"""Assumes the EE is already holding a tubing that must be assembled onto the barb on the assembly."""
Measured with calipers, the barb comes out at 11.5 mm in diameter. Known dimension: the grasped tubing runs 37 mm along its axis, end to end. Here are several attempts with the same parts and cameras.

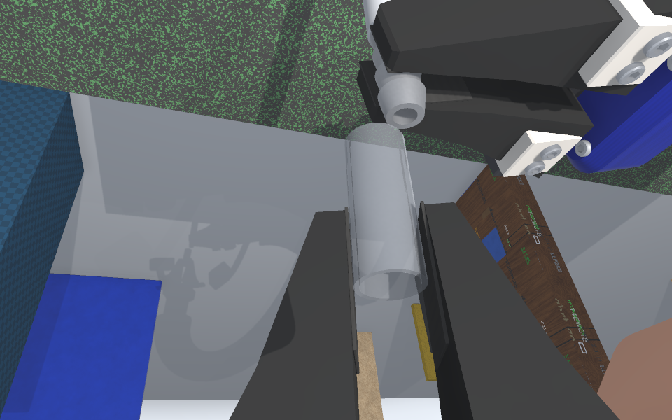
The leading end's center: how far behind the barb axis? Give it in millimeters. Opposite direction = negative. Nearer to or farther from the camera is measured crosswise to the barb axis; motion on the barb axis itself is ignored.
3.6

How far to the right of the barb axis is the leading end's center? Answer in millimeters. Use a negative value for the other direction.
-7.9
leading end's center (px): (374, 143)
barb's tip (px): (405, 116)
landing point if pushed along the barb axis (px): (372, 131)

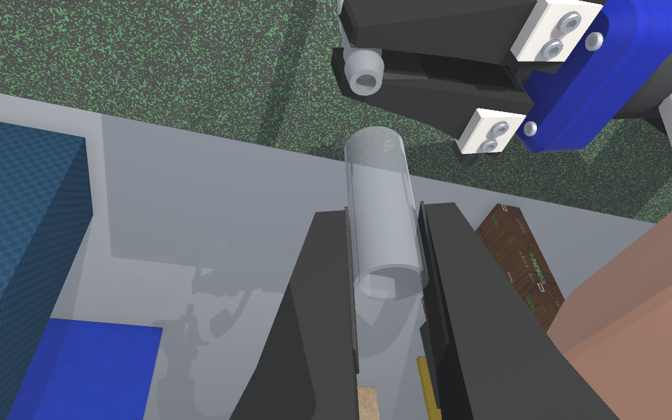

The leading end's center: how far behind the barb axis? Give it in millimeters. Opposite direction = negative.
-1.9

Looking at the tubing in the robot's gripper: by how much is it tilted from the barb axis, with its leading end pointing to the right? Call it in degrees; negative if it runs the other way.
0
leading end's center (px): (373, 148)
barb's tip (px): (365, 82)
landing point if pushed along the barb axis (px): (365, 77)

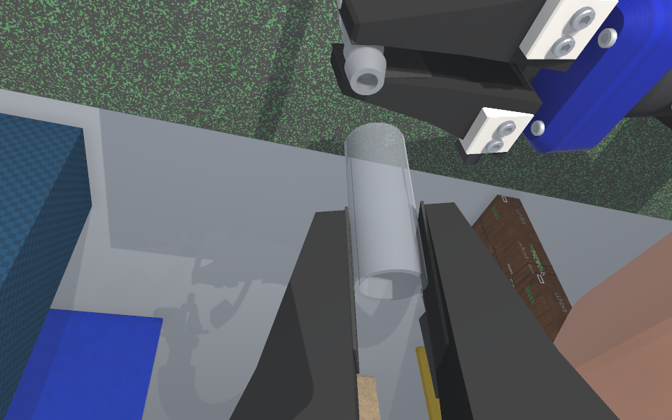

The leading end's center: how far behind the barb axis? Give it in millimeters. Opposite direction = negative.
0.0

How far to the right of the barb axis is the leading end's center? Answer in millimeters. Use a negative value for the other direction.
0.0

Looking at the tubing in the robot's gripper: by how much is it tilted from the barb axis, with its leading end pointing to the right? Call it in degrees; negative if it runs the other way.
0
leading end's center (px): (374, 143)
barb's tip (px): (367, 82)
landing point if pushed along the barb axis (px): (367, 82)

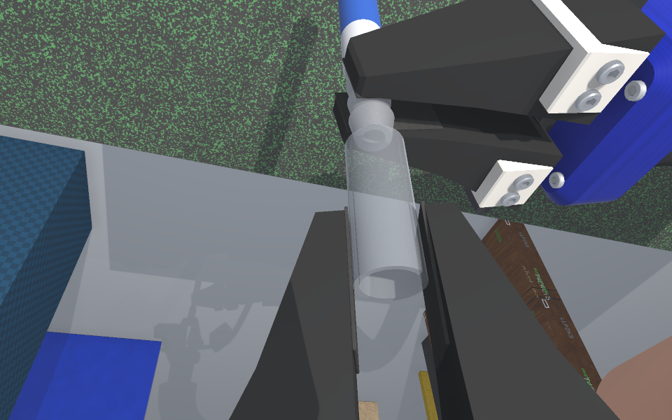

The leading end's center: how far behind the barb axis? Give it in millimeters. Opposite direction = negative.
0.2

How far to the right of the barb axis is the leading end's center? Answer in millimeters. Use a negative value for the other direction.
0.0

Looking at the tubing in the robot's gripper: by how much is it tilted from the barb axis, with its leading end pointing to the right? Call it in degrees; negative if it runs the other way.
0
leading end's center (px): (374, 146)
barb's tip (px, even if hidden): (373, 138)
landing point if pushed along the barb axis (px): (373, 139)

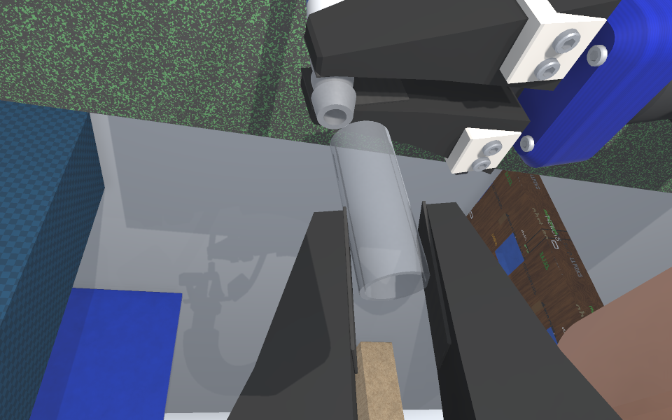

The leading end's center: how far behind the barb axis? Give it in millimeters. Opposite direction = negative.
-1.2

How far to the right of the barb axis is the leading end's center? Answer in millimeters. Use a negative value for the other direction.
5.4

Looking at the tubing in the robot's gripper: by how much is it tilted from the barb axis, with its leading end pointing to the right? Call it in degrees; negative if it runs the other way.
-6
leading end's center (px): (359, 141)
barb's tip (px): (335, 117)
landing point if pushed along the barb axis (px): (356, 111)

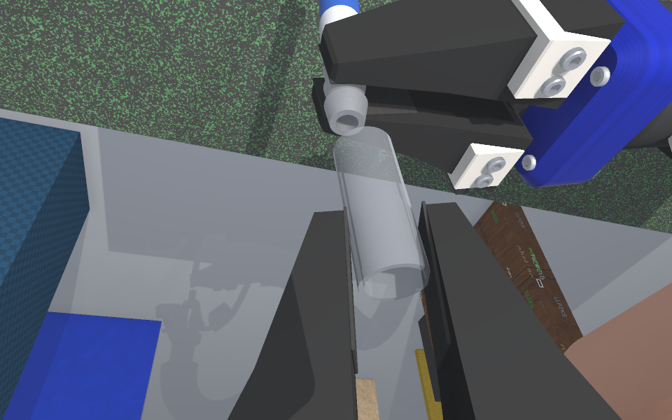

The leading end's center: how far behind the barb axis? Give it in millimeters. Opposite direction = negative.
-0.2

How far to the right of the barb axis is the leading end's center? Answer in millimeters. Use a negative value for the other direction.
3.1

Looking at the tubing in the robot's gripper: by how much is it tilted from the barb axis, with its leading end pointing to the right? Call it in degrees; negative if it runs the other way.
-6
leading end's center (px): (362, 148)
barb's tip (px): (347, 123)
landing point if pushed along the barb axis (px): (359, 121)
